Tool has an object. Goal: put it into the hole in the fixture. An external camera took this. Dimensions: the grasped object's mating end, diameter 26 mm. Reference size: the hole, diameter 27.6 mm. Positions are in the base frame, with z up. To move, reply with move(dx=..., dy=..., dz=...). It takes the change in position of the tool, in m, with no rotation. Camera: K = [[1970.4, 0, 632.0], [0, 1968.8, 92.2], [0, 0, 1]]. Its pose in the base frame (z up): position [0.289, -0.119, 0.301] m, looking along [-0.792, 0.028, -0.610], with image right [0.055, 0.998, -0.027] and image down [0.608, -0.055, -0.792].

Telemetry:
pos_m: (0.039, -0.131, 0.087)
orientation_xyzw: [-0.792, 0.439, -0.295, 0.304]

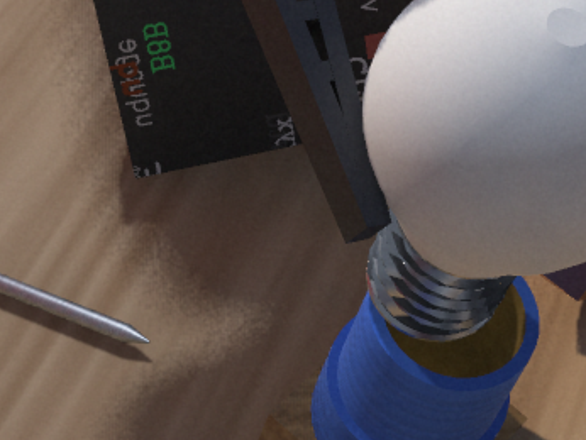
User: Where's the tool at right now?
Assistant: (0.039, -0.131, 0.087)
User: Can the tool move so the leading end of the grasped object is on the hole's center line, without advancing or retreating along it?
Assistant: move(dx=0.003, dy=0.005, dz=-0.003)
